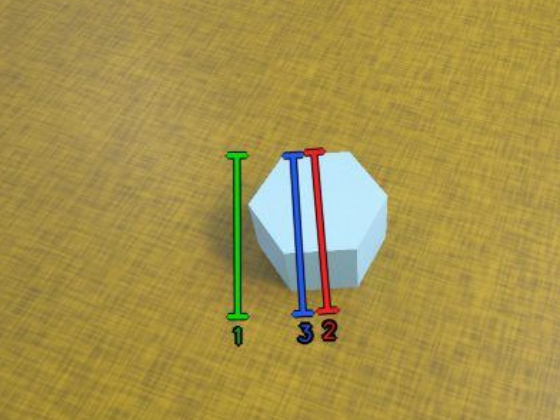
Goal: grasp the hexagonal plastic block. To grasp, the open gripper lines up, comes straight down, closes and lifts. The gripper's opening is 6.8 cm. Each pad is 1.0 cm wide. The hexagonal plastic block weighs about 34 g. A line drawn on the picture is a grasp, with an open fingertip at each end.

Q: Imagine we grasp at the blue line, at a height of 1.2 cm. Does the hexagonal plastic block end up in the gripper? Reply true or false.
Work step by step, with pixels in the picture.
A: Open fingertips: (293, 155) and (303, 313)
Way in: clear.
The fingers overlap it by 1.4 cm from their tips.
Width at the pads: 4.0 cm
Once gripped, the pads press on it head-on.
Weight: about 34 g
Center of mass: (320, 221), 0.9 cm horizontally from the middle of where it's gripped
The pads can hold that.
Answer: true
